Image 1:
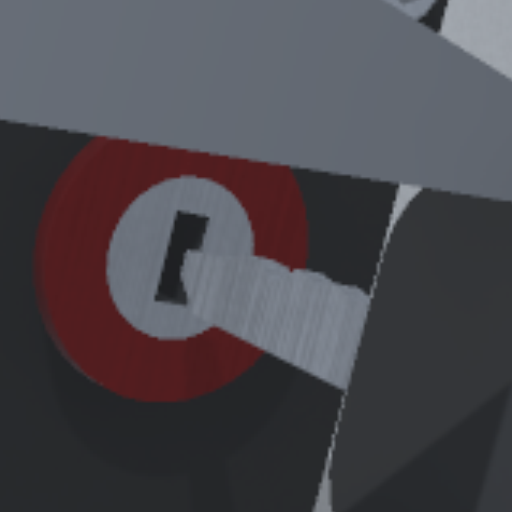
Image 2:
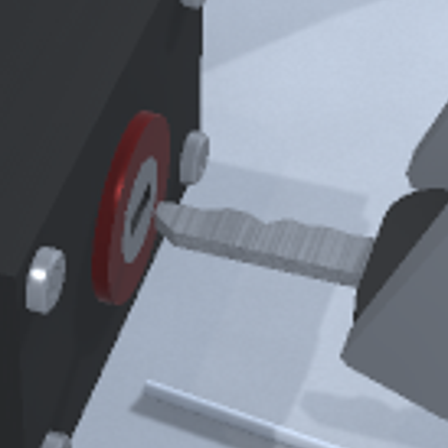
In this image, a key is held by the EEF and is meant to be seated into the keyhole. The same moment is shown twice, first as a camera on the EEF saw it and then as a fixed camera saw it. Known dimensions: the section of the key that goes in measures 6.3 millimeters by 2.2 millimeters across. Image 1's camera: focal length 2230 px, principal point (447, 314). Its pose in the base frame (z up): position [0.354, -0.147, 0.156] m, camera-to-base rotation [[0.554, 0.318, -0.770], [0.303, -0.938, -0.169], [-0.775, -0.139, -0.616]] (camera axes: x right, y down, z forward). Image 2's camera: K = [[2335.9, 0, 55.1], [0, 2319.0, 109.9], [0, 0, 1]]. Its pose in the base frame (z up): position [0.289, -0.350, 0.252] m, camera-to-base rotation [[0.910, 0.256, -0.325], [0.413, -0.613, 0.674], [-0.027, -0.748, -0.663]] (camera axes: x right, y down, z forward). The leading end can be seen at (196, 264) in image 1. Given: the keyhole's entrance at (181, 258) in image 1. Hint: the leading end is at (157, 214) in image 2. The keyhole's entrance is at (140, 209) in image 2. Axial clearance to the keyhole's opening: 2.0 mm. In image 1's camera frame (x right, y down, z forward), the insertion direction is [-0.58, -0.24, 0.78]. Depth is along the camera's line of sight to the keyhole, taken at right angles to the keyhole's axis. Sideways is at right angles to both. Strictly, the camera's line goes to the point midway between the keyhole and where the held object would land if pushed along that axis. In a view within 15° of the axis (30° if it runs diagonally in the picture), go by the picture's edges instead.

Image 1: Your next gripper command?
It's lined up and straight, so slide it straight in.
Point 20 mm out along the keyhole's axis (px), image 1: (326, 325)
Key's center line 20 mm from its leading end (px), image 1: (343, 333)
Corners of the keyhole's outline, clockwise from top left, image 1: (176, 210), (209, 216), (186, 306), (153, 300)
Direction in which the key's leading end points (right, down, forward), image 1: [-0.57, -0.24, 0.78]
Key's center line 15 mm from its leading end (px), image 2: (287, 244)
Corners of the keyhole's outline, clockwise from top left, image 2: (149, 180), (149, 199), (130, 239), (130, 221)
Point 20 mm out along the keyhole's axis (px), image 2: (313, 249)
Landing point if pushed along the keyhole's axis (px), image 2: (140, 210)
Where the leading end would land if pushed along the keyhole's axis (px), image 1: (183, 258)
